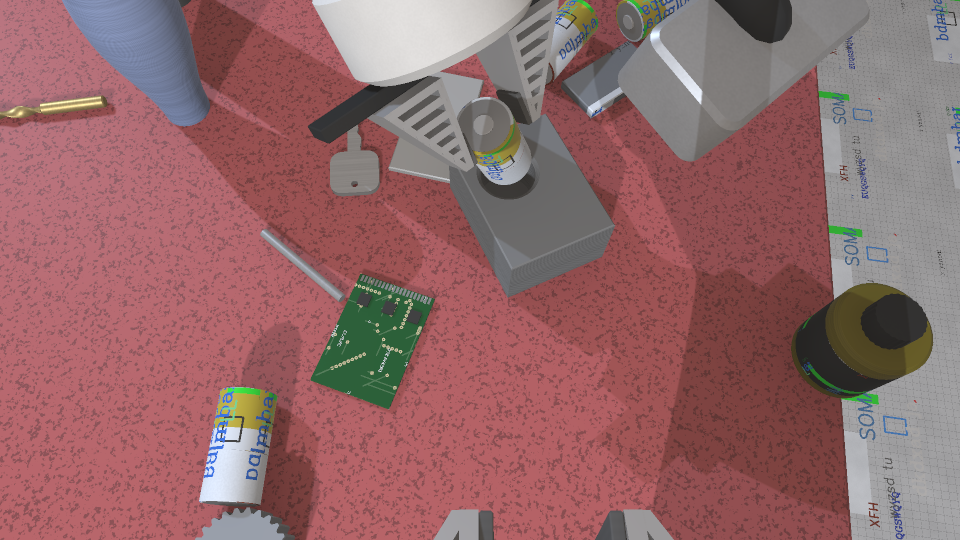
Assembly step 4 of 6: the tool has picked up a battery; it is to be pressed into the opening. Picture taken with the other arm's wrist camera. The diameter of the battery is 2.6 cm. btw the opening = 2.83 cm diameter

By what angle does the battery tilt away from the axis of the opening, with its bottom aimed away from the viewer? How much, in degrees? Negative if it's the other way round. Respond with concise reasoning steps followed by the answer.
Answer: Bottom at (505, 159)
50 mm back along its center line: (483, 125)
If it were straight, that would be at (511, 95)
The difference has a component of 27.6 px toward the viewer
At about 1.89 px/mm, that's 27.6 / 1.89 = 14.6 mm
Its top leans asin(14.6 / 50) = 17° that way, so its bottom points away from the viewer
=> 17

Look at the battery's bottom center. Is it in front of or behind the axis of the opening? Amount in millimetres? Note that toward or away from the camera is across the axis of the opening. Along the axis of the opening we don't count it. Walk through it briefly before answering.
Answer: Bottom at (505, 159), opening at (508, 172)
Gap along the axis ≈ 6.7 mm
Pushed straight in, it lands at (505, 167)
Its miss has a component of 4.5 px away from the viewer
Scale that way ≈ 1.67 px/mm
Offset = 4.5 / 1.67 = 2.7 mm
=> behind, 2.7 mm

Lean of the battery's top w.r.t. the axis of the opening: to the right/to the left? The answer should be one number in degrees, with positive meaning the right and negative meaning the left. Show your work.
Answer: Bottom at (505, 159)
50 mm back along its center line: (483, 125)
If it were straight, that would be at (511, 95)
The difference has a component of 24.8 px to the left
At about 2.32 px/mm, that's 24.8 / 2.32 = 10.7 mm
Its top leans asin(10.7 / 50) = 12° that way, so its bottom points to the right
=> -12

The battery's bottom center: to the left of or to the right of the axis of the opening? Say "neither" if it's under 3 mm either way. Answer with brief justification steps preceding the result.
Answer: Bottom at (505, 159), opening at (508, 172)
Gap along the axis ≈ 6.7 mm
Pushed straight in, it lands at (505, 167)
Its miss has a component of 3.5 px to the left
Scale that way ≈ 1.96 px/mm
Offset = 3.5 / 1.96 = 1.8 mm
=> neither
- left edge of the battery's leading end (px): (480, 159)
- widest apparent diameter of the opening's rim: 55 px
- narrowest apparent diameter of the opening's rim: 47 px
